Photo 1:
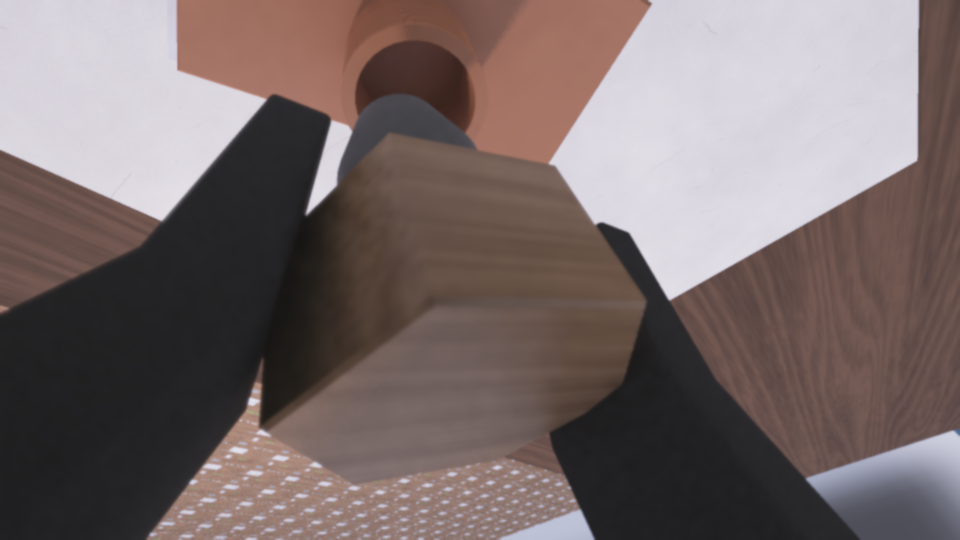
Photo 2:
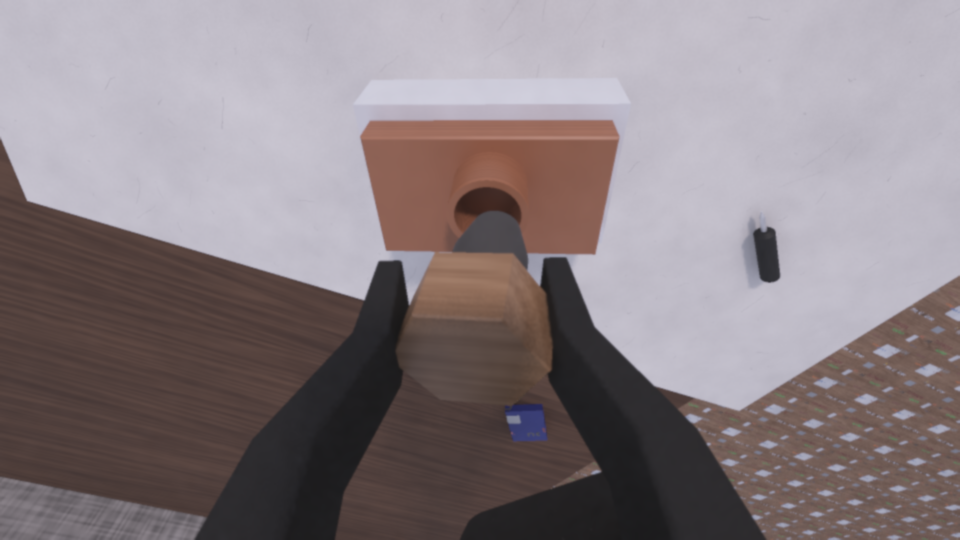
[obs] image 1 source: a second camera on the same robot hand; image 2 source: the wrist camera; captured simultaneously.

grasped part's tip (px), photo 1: [399, 137]
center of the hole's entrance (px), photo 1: [417, 104]
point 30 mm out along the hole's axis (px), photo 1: [431, 191]
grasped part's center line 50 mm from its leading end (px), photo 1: [466, 373]
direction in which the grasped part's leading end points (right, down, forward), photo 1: [-0.27, -0.73, 0.63]
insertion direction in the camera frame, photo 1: [-0.18, -0.72, 0.67]
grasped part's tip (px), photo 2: [496, 231]
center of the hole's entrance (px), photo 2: [487, 216]
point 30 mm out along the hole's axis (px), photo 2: [482, 272]
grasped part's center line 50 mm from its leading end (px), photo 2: [469, 351]
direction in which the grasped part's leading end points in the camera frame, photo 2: [0.16, -0.67, 0.72]
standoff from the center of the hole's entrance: 12 mm
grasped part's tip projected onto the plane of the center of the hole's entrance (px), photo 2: [497, 211]
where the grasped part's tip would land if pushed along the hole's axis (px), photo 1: [397, 108]
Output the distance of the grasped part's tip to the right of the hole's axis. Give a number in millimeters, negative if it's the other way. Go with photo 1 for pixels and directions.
-4
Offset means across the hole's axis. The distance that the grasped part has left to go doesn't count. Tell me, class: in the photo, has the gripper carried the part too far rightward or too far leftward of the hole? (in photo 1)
It has carried it too far leftward.
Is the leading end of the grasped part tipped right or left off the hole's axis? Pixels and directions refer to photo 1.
left
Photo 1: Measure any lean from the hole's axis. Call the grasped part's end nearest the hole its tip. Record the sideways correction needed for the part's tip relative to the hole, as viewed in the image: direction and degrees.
Right, 6°
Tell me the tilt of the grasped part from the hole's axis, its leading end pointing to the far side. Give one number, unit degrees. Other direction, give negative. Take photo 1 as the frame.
-2
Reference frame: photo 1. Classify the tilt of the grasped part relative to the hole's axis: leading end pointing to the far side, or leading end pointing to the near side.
near side
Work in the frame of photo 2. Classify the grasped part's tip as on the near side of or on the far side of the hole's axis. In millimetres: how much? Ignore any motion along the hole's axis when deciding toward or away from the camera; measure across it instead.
near side, 2 mm
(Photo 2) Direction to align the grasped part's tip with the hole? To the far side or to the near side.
far side
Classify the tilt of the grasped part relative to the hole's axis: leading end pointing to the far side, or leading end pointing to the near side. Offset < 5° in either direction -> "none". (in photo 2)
none
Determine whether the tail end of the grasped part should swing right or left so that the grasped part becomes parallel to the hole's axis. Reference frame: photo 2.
right
